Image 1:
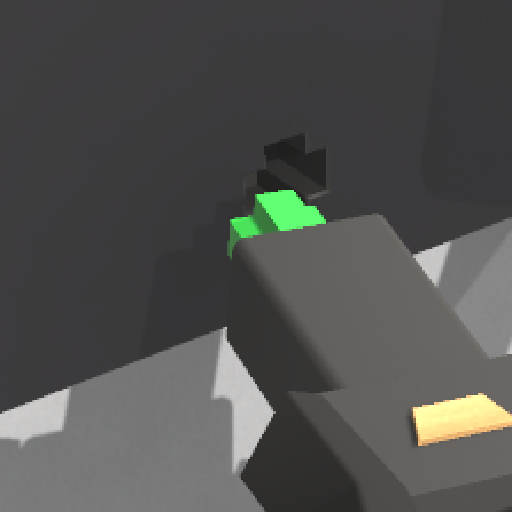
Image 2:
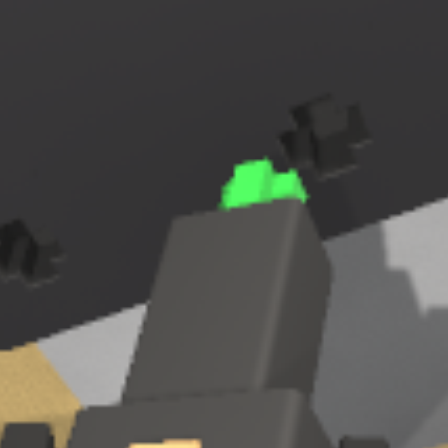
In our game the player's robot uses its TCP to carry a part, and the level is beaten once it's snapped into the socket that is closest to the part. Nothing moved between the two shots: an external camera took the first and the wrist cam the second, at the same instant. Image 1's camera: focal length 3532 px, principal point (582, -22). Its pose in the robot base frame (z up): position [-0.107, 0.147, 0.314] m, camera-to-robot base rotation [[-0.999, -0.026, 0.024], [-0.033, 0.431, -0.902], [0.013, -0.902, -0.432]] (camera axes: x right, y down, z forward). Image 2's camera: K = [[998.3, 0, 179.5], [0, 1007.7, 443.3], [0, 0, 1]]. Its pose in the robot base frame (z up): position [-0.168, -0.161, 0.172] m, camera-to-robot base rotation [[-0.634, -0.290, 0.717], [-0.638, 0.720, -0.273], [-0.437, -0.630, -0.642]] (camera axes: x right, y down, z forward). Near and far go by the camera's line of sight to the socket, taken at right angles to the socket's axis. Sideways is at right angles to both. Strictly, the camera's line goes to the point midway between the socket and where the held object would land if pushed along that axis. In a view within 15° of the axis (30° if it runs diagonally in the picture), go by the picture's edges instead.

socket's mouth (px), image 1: (287, 184)
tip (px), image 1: (269, 227)
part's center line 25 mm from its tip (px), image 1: (348, 340)
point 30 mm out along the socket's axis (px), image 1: (427, 277)
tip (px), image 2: (266, 189)
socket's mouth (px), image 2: (323, 138)
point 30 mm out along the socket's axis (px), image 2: (331, 259)
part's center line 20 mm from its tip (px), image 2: (242, 291)
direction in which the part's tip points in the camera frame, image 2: [0.21, -0.84, 0.51]
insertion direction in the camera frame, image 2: [0.06, -0.73, 0.68]
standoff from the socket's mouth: 0.0093 m
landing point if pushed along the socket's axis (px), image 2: (266, 155)
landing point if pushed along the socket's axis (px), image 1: (228, 199)
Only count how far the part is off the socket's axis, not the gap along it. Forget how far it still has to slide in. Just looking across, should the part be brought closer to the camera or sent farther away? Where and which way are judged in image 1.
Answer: farther away
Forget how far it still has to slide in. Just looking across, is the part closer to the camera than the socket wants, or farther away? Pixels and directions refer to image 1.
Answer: closer
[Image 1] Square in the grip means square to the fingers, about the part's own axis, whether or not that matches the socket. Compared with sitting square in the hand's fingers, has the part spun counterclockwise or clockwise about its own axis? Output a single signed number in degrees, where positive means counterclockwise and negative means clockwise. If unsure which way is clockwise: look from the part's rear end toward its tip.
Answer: 26
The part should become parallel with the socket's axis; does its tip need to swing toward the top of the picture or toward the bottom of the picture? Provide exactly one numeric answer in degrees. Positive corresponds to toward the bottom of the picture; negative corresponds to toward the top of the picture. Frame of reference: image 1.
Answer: 13
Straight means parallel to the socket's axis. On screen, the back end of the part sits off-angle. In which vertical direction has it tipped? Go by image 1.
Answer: Down
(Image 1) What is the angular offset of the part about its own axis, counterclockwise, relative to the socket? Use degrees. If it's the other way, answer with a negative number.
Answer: -2
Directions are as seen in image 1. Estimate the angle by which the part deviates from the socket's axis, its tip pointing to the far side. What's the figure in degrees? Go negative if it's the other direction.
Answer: 4
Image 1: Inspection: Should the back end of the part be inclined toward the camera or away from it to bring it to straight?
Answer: The back end should be inclined 4° away from the camera.
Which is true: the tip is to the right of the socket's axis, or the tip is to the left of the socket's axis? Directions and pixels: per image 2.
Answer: left
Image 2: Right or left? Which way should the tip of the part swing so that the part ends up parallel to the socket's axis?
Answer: left
